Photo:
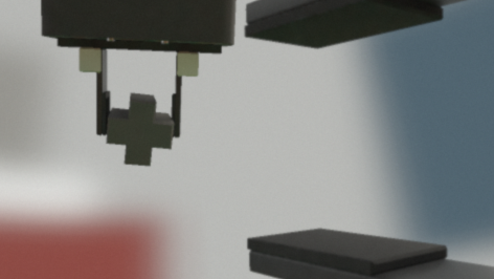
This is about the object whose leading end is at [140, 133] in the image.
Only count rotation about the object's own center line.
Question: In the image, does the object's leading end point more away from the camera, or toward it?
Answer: toward
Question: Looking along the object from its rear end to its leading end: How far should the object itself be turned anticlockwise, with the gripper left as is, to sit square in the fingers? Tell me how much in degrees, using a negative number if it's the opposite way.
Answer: -4
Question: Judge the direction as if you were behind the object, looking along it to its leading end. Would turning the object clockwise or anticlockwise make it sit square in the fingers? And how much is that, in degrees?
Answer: 4 degrees clockwise
